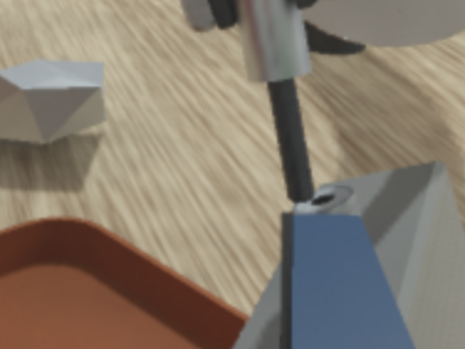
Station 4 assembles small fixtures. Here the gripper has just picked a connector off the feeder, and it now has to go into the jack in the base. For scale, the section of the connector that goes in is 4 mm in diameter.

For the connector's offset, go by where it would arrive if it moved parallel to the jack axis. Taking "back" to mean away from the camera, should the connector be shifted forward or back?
back
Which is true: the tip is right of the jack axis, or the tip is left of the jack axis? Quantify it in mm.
3 mm left
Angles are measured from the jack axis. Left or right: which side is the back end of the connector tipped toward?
Right
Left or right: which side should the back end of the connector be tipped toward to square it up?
Left
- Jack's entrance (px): (322, 199)
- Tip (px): (302, 200)
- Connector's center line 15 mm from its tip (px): (283, 97)
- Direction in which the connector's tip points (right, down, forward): [0.17, 0.97, 0.15]
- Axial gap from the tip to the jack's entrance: 6 mm
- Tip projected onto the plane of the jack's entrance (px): (315, 241)
